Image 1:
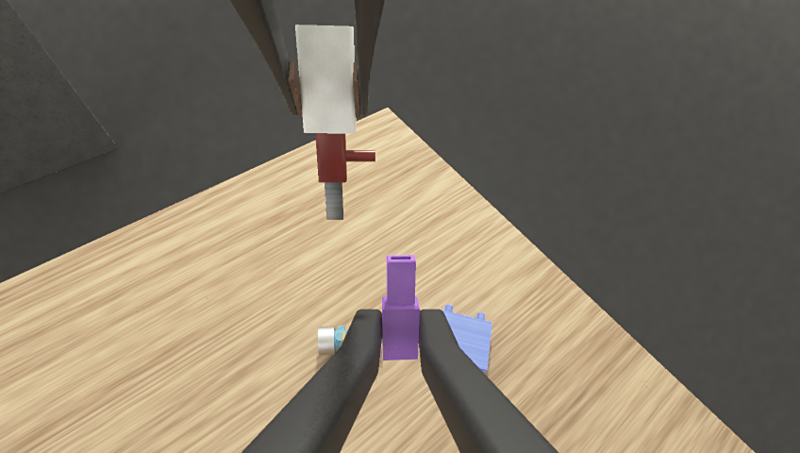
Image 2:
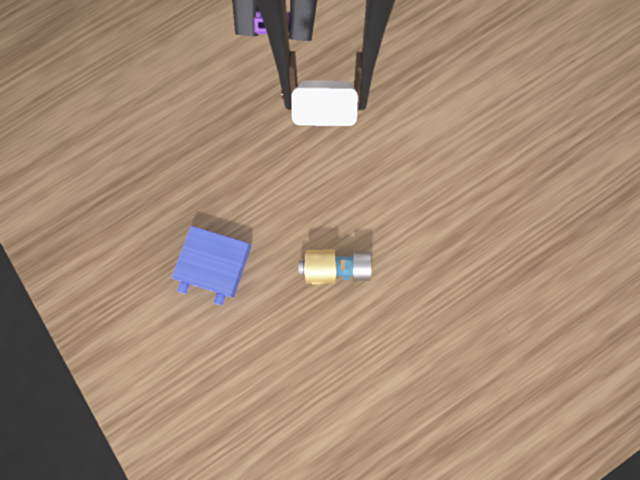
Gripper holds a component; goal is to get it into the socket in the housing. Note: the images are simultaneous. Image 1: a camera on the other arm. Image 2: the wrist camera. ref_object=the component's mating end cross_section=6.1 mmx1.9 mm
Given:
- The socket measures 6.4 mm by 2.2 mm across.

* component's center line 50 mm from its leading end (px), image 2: [325, 102]
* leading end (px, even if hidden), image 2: [327, 87]

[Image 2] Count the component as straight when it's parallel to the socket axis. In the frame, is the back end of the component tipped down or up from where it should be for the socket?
up

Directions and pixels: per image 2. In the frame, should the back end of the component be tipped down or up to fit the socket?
down
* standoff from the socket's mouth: 0.63 cm
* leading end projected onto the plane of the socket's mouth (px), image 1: [336, 235]
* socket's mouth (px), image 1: [401, 257]

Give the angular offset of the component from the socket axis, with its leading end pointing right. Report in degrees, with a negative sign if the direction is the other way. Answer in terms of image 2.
0

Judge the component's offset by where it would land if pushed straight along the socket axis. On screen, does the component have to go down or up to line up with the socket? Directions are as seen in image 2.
Up

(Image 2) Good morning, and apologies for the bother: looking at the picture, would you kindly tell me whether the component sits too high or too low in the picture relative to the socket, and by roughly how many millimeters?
Too low, by 21.3 mm
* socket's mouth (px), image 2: [266, 25]
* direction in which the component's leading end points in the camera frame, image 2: [0.02, -0.36, 0.93]
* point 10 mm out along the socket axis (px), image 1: [401, 228]
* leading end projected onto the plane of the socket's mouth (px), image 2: [327, 85]
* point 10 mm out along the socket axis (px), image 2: [263, 26]
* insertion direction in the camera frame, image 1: [-0.01, 0.94, 0.34]
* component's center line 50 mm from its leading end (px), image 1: [327, 71]
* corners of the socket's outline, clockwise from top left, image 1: [390, 256], [410, 256], [411, 259], [391, 259]
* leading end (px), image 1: [335, 219]
